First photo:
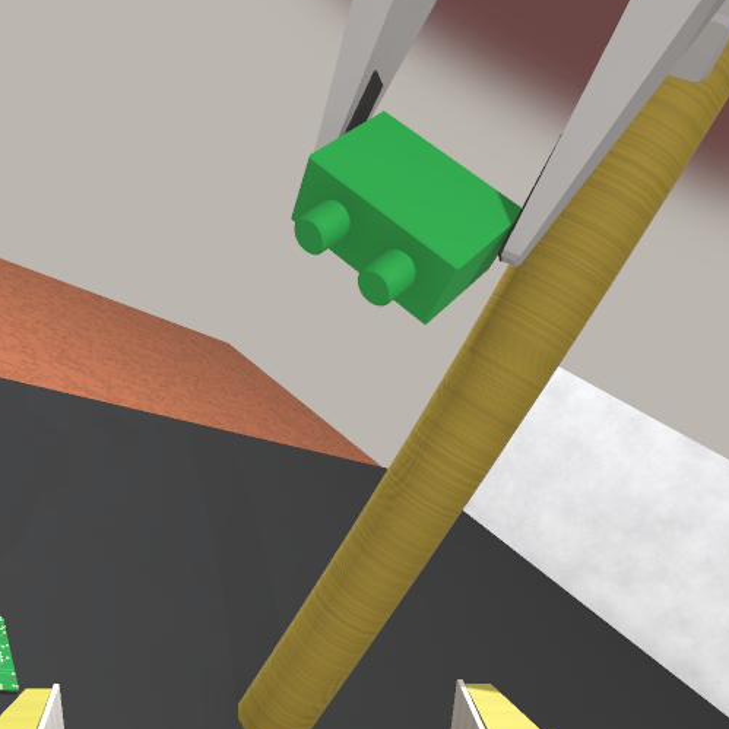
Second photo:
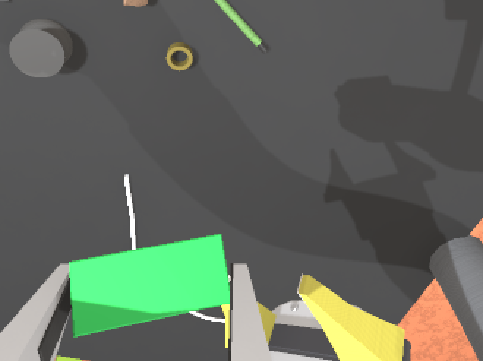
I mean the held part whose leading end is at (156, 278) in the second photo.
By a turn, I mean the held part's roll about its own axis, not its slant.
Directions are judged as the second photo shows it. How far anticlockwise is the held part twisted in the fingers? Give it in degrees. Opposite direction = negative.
+10

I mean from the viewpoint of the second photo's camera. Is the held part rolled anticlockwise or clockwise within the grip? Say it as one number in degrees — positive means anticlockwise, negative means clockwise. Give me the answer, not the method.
+10
